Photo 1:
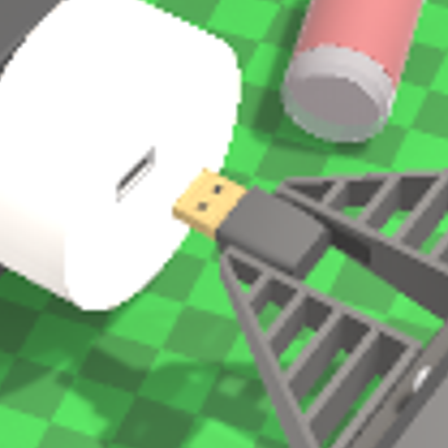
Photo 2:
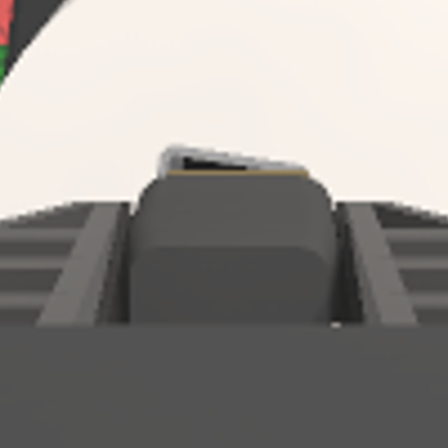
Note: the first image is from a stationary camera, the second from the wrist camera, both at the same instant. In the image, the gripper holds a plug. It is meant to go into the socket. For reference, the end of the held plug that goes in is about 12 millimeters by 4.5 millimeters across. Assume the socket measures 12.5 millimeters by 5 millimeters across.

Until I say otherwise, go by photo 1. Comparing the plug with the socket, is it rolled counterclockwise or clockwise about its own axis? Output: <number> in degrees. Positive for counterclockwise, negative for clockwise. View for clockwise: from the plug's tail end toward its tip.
10
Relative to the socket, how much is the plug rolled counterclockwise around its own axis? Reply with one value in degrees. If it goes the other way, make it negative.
10
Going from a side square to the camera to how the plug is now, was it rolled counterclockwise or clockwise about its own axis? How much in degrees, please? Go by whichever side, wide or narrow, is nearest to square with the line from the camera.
Hard to tell from this view: somewhere between 49 deg clockwise and 13 deg clockwise. I'd look again from closer, or from another side.
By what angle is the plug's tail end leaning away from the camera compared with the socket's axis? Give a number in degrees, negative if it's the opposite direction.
-1
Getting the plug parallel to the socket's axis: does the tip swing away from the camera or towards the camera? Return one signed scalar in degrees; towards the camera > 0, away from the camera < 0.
1
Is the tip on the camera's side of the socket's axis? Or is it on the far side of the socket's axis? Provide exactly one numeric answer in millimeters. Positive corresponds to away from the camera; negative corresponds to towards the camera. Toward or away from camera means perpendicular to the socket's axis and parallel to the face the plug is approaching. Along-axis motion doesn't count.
-2
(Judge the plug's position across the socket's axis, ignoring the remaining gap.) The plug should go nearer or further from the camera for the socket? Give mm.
Further, 2 mm.
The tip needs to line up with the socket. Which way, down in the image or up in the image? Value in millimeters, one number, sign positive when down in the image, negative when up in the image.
2
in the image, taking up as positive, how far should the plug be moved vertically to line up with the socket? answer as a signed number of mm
-2 mm
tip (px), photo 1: (188, 192)
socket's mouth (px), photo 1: (135, 174)
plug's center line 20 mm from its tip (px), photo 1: (267, 234)
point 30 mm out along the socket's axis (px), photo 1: (254, 235)
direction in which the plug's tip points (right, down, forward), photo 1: [-0.78, -0.42, 0.46]
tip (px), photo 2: (237, 194)
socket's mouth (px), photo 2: (232, 190)
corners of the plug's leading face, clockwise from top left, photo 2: (166, 168), (308, 169), (308, 220), (167, 220)
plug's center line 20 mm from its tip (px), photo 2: (233, 260)
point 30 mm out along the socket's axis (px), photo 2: (234, 285)
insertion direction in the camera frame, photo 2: [-0.01, -0.30, 0.96]
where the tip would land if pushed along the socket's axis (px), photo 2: (236, 159)
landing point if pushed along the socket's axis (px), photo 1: (135, 164)
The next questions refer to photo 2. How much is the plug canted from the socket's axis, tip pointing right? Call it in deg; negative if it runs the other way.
1
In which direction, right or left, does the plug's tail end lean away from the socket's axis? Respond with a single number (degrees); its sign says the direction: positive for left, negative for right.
1
